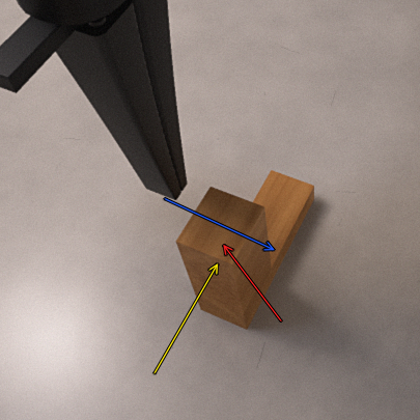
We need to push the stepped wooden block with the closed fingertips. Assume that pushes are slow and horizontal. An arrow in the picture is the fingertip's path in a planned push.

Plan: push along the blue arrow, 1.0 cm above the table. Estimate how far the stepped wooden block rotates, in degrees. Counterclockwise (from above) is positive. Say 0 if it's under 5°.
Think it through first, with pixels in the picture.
The push goes from [164, 198] to [273, 249].
In the picture, it goes mostly right.
The center of mass is at [242, 251]. Projected to the push's height, it's at [245, 268].
The push's line passes above the center of mass.
Pushing right, above the center of mass, turns it clockwise.
Answer: -41
